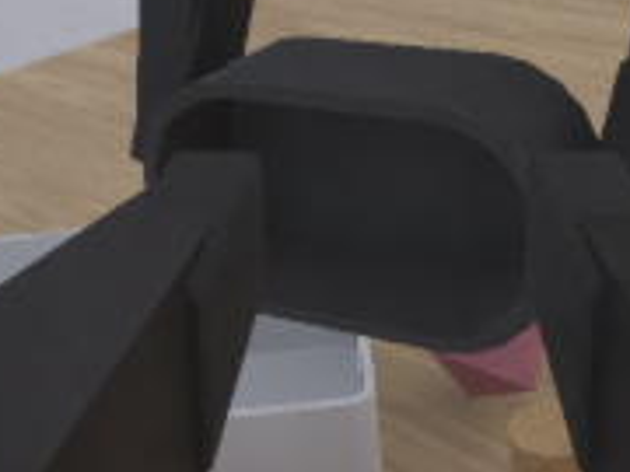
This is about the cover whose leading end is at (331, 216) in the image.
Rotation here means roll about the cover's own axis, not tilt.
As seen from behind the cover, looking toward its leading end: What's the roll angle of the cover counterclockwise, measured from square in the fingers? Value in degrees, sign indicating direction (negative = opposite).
-10
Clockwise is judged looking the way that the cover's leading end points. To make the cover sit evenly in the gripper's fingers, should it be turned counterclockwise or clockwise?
counterclockwise
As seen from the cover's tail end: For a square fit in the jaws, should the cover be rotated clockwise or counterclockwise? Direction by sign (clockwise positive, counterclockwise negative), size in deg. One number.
-10
